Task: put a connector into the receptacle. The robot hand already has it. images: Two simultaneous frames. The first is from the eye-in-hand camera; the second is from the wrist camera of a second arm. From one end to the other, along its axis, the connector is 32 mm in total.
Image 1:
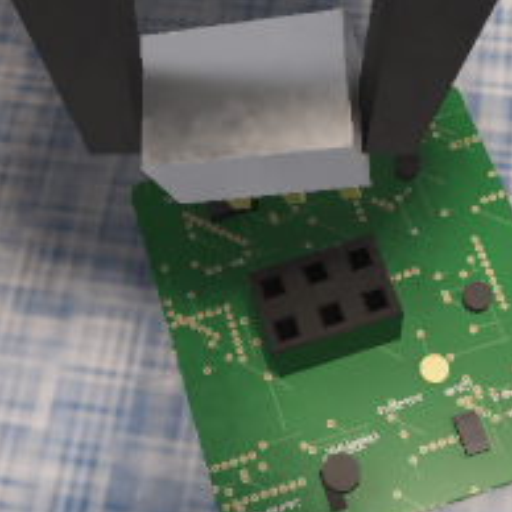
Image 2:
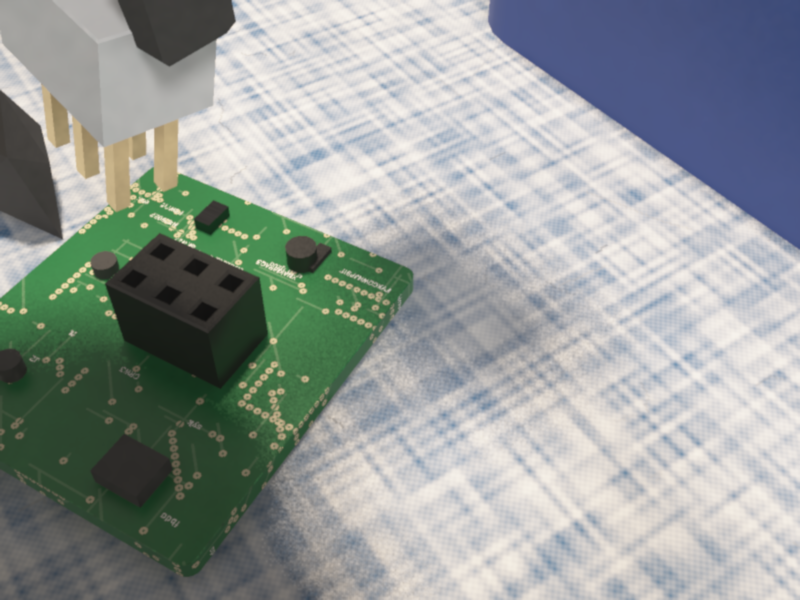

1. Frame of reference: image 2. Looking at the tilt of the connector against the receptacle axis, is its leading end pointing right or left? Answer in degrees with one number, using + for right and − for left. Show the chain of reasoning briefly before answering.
Leading end at [112, 162]
20 mm back along its center line: [106, 50]
If it were straight, that would be at [78, 46]
The difference has a component of 25.9 px right
At about 7.69 px/mm, that's 25.9 / 7.69 = 3.4 mm
Its back end leans asin(3.4 / 20) = 10° that way, so its leading end points left
Answer: -10
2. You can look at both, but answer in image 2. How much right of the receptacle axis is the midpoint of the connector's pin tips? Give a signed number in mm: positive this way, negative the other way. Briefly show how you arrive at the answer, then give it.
Leading end at [112, 162], receptacle at [182, 278]
Gap along the axis ≈ 33.5 mm
Pushed straight in, it lands at [154, 309]
Its miss has a component of 34.9 px left
Scale that way ≈ 5.71 px/mm
Offset = 34.9 / 5.71 = 6.1 mm
Answer: -6.1
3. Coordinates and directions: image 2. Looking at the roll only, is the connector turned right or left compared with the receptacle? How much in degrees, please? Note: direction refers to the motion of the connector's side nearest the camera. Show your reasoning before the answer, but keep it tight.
Across its leading end, its midline runs from [80, 174] to [141, 150]
Matched to the receptacle, that would run from [87, 180] to [135, 145]
So it's rolled about 17° left
Answer: left, 17°
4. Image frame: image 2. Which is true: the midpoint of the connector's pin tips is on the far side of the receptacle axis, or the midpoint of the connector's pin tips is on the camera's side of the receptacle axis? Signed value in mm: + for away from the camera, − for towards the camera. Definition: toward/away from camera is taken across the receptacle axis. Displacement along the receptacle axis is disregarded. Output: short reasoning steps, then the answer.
Image 2: leading end at [112, 162], receptacle at [182, 278]
Image 1: leading end at [294, 169], receptacle at [323, 292]
Let g be the gap along the axis, d the offset away from image 2's camera, and s the offset to the right in image 2
s ≈ -6.1 mm
In image 2 it looks 19.4 mm out along the axis: 0.7 g + 0.71 d + 0.02 s = 19.4
In image 1 it looks -2.2 mm across the axis (right is positive): 0.89 d - 0.46 s = -2.2
Solving: g = 33.6 mm, d = -5.6 mm
Answer: -5.6
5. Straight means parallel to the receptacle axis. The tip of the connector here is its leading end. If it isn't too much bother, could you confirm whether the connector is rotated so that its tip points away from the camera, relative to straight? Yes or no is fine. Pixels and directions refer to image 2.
Yes
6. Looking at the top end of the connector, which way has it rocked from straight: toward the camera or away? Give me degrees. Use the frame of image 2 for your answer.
Toward the camera, 4°
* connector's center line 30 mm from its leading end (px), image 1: [245, 93]
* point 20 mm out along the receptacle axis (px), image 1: [319, 251]
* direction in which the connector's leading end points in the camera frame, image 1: [0.24, 0.27, 0.93]
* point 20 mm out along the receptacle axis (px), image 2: [162, 196]
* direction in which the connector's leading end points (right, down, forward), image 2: [-0.19, 0.64, 0.74]
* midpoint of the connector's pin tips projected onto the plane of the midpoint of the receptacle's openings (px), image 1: [306, 250]
